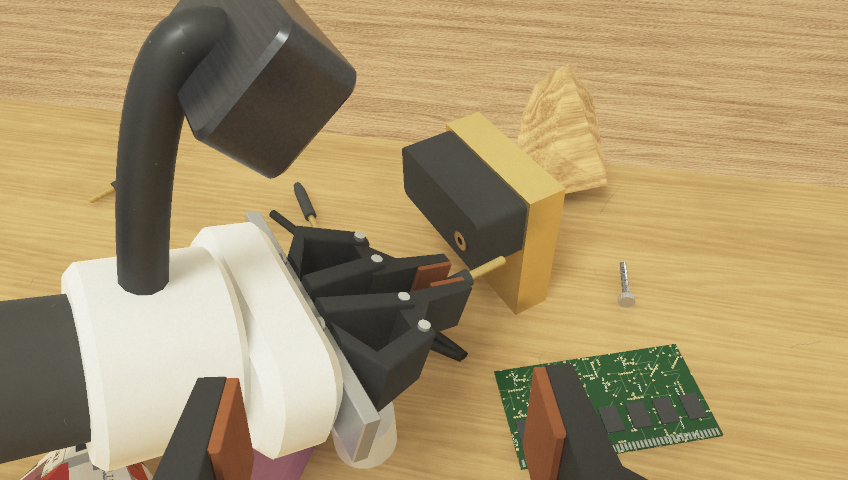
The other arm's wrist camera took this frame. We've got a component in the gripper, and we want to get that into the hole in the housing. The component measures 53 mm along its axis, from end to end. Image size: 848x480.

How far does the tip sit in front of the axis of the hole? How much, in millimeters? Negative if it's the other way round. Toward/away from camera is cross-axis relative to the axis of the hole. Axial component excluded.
41
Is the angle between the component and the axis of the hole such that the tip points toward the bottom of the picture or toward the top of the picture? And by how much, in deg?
up, 2°
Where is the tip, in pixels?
(503, 259)
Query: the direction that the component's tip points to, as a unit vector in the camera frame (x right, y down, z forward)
[0.86, -0.40, 0.31]
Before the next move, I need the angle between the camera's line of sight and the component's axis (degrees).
66°
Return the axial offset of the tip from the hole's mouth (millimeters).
2 mm
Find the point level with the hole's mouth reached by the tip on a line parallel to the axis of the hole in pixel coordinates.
(508, 257)
